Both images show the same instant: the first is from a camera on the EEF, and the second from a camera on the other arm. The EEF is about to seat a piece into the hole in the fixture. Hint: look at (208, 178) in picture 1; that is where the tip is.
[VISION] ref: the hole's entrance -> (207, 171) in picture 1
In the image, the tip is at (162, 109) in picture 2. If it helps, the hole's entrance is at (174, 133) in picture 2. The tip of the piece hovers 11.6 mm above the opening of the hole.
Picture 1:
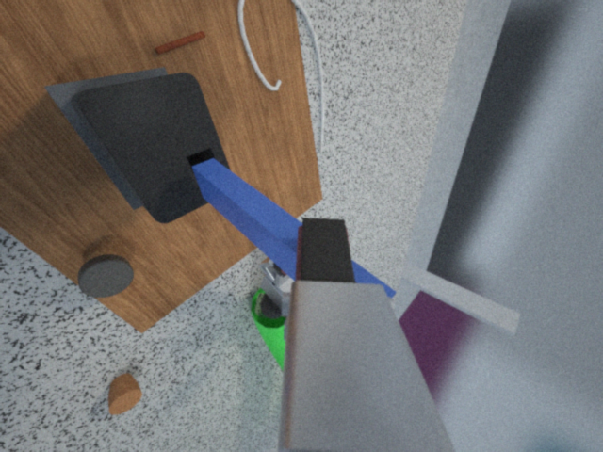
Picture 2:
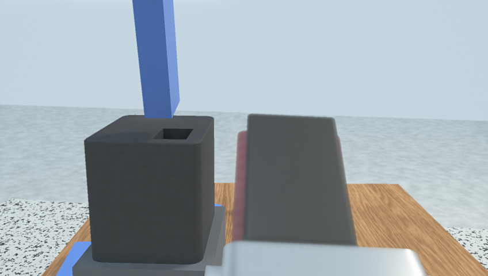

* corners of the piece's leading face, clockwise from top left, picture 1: (191, 166), (213, 158), (221, 188), (203, 197)
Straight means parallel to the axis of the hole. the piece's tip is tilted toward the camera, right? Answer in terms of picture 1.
yes
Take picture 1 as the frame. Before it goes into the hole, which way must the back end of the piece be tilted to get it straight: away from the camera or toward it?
The back end must be tilted 11° toward the camera.
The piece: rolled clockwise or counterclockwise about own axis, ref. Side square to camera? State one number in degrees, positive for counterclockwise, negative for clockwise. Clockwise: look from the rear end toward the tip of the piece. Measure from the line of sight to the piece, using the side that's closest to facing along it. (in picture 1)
-28
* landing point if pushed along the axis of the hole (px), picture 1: (199, 174)
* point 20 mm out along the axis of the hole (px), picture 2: (172, 90)
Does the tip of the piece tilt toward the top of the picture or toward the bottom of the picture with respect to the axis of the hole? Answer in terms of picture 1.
up
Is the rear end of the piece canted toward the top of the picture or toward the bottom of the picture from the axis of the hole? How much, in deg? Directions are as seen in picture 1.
9° down
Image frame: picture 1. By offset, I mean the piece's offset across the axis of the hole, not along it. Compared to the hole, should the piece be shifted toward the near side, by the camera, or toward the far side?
Toward the far side, 3 mm.
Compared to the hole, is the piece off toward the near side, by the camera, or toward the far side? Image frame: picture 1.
Toward the near side, 3 mm.
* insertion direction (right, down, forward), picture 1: [-0.70, -0.35, 0.63]
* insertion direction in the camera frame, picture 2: [-0.01, 0.97, 0.22]
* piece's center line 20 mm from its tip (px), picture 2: (159, 67)
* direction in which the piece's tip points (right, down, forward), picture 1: [-0.71, -0.53, 0.46]
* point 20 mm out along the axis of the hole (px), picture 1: (222, 178)
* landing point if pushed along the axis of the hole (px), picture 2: (163, 133)
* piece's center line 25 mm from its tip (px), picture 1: (233, 199)
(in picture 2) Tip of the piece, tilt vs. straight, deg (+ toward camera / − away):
-14°
